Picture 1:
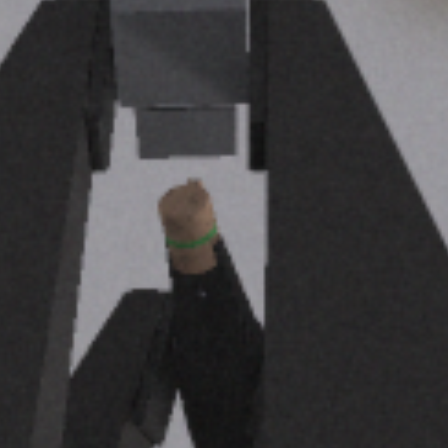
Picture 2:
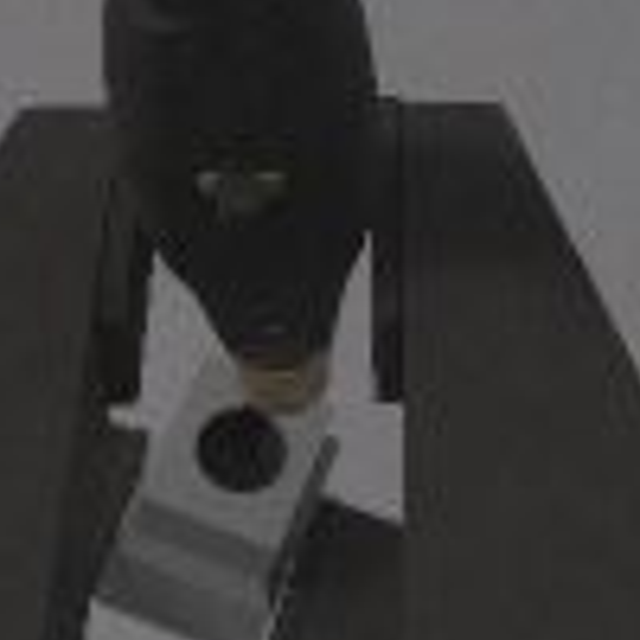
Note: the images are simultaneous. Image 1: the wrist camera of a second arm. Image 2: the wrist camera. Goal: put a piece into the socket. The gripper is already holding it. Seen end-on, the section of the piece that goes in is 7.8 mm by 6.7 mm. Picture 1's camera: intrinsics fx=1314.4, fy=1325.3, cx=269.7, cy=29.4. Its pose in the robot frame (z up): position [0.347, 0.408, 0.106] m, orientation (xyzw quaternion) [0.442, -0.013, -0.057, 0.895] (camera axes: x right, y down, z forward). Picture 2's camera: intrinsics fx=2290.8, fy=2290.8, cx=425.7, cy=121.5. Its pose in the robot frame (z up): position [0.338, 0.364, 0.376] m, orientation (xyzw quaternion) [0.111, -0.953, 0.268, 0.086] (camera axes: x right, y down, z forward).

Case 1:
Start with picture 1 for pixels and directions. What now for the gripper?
Tilt the piece's tail end 9° left and 8° farther from the camera, pivoting on its tip. Roll it 20° clockwise, as seen from its tail end. Shift the piece 1.2 mm right and 0.6 mm closer to the camera. Then slide it straight in.
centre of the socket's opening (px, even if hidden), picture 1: (188,118)
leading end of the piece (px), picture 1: (183,200)
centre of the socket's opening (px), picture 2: (241,449)
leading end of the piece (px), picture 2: (284,375)
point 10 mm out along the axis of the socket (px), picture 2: (258,397)
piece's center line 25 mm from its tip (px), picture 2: (262,232)
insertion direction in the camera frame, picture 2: [-0.20, 0.51, 0.84]
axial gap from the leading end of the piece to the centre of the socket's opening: 14.0 mm
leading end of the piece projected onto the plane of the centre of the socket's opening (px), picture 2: (258,449)
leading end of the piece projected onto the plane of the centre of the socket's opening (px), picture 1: (177,115)
